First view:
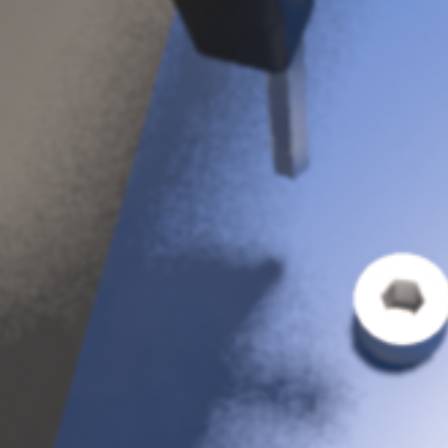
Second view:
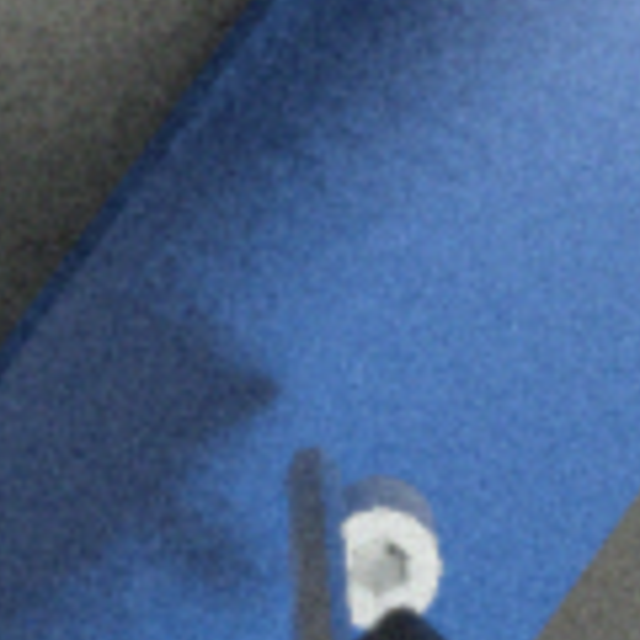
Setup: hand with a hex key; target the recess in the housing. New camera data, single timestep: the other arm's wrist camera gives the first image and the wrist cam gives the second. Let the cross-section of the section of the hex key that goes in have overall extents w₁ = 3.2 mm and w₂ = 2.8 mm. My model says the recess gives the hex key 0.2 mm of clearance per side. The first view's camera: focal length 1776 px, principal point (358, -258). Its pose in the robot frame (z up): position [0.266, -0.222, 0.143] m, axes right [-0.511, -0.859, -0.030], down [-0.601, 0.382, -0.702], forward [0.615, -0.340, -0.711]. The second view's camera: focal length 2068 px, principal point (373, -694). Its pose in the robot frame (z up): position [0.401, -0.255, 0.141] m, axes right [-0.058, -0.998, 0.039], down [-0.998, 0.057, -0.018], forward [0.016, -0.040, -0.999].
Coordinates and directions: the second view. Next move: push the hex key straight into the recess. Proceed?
No. Twist the hex key 9° anticlockwise, as seen from its rear end. Shift the hex key 4 mm to the right and 11 mm further from the camera. Then slide it straight in.
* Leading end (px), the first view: (290, 163)
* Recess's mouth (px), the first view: (402, 298)
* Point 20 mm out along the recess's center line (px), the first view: (399, 164)
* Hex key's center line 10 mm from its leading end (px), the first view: (286, 93)
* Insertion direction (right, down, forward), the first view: [0.03, 0.70, 0.71]
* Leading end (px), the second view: (312, 468)
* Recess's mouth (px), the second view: (380, 569)
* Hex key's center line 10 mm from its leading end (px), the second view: (318, 574)
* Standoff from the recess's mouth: 8 mm
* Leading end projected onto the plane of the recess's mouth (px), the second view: (311, 397)
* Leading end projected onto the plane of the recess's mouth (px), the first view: (295, 215)
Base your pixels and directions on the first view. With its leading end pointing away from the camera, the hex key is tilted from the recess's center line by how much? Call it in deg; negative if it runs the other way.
0
